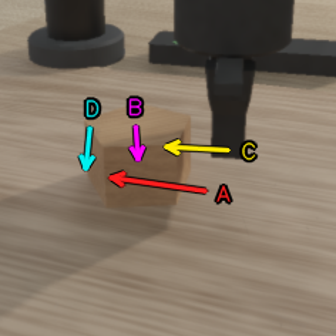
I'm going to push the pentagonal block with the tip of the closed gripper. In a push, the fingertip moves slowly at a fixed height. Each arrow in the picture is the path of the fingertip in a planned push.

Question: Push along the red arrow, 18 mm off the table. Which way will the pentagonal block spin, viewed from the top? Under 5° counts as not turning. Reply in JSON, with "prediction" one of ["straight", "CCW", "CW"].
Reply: {"prediction": "CW"}
